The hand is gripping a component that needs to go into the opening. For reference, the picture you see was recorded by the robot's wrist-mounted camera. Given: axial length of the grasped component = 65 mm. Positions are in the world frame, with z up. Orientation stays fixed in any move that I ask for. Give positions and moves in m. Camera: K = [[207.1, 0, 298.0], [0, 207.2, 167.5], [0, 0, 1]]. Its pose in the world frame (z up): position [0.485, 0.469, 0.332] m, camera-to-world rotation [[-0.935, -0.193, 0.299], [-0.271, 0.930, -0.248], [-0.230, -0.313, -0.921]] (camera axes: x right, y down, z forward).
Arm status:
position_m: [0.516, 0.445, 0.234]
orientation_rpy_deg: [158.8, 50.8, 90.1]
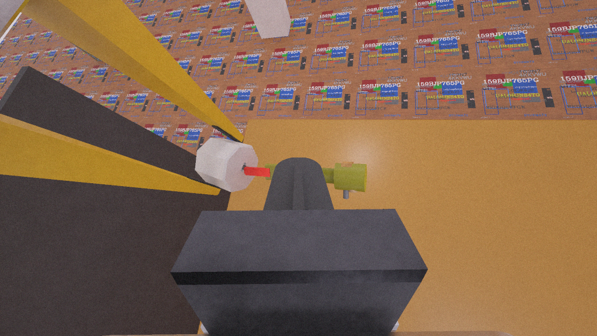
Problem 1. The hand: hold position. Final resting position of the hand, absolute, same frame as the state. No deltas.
[0.516, 0.445, 0.234]
